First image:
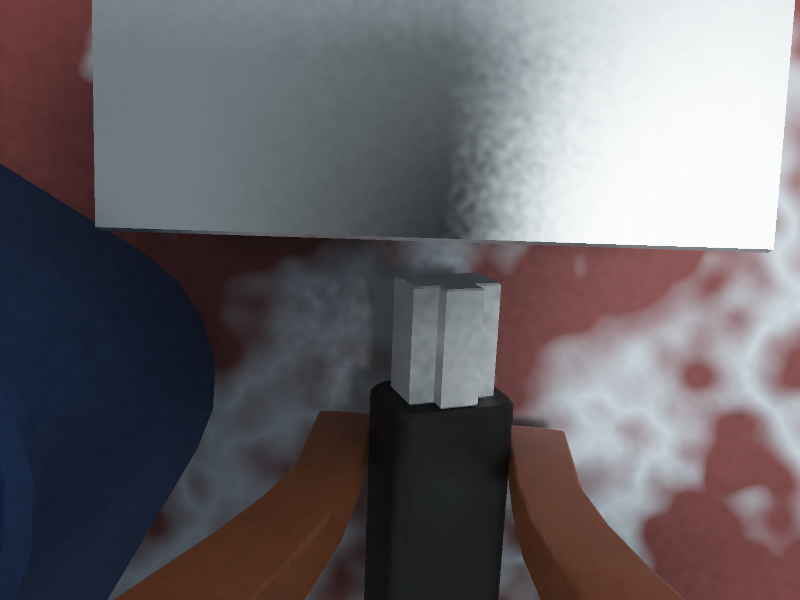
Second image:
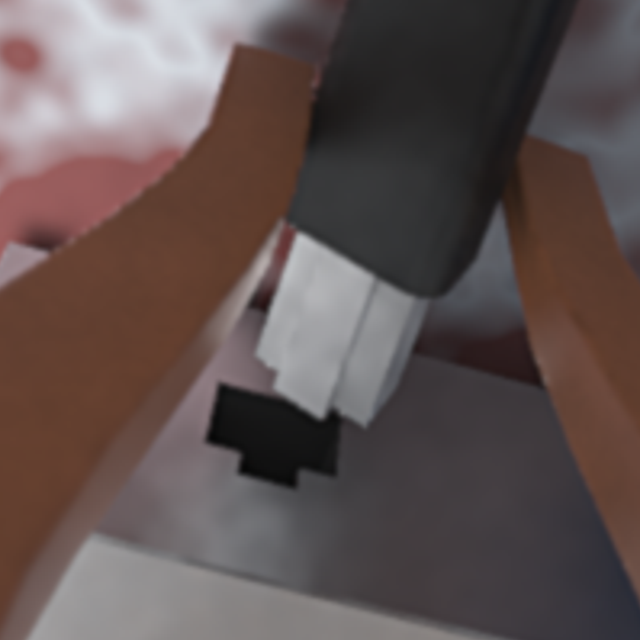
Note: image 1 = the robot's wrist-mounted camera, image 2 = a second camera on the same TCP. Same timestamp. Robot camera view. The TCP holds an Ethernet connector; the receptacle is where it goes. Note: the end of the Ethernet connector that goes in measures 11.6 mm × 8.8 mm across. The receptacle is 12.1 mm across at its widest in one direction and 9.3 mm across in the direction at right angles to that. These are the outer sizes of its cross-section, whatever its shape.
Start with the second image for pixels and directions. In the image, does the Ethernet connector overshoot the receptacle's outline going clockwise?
Yes.

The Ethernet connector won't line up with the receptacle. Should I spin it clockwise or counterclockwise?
Spin it 25° counterclockwise.

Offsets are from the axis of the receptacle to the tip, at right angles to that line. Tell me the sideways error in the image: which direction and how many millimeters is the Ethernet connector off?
Right, 2.5 mm

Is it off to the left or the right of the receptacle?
right

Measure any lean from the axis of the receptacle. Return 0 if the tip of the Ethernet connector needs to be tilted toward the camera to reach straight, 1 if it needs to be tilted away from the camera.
1

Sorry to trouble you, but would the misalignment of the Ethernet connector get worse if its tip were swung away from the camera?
No

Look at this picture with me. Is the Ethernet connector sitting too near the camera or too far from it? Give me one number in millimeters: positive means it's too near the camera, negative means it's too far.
-2.8 mm

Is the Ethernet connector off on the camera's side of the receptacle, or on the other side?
the other side

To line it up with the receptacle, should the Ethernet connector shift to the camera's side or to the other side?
the camera's side
